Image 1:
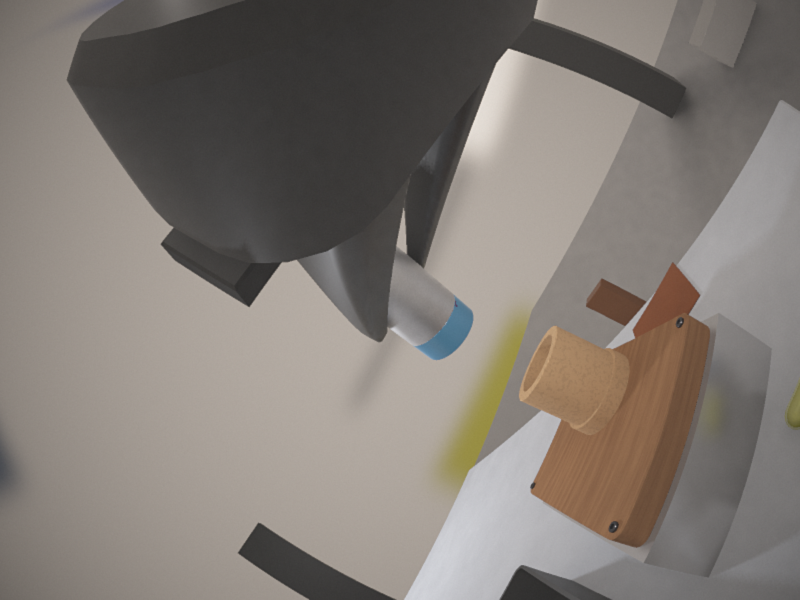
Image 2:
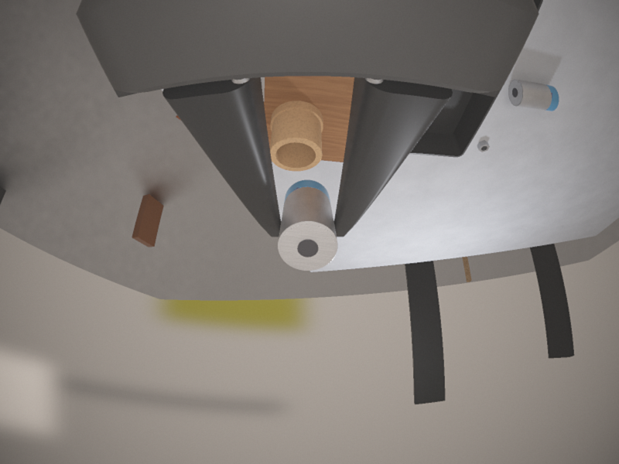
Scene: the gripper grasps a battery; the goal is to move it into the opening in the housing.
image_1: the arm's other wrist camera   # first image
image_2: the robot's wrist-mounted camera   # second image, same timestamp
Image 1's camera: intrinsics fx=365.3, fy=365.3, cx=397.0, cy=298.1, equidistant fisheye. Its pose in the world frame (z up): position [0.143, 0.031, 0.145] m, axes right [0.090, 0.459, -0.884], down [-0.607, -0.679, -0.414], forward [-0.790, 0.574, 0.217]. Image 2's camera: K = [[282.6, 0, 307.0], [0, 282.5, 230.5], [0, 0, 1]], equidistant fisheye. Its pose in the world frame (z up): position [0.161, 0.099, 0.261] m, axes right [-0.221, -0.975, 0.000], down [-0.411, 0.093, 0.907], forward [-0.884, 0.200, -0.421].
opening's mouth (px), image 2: [295, 155]

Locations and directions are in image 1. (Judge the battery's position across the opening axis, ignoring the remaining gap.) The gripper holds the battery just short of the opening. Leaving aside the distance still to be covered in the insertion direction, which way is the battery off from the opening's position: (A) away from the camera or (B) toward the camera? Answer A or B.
B

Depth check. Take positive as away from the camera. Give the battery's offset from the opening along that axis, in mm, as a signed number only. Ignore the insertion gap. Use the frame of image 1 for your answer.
-12.5

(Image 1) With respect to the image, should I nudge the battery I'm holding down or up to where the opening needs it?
up

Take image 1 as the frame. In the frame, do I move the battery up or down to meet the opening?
up
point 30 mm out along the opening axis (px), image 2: [294, 184]

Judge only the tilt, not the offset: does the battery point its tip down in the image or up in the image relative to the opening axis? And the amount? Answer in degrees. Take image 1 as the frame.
down, 12.0°
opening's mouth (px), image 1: [537, 362]
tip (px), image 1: [450, 333]
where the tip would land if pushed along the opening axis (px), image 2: [307, 148]
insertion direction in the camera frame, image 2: [0.00, -0.91, 0.42]
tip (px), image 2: [307, 200]
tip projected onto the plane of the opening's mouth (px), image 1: [537, 374]

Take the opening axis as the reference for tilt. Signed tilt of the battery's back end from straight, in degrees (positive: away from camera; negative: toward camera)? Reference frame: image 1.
-32.0°

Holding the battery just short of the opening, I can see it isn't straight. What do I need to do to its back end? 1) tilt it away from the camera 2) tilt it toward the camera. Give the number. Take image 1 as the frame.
1
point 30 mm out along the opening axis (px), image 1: [489, 340]
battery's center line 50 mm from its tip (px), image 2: [307, 237]
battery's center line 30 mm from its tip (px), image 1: [407, 299]

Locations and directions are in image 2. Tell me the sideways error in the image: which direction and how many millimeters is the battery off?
Right, 9.6 mm

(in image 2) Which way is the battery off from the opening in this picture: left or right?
right
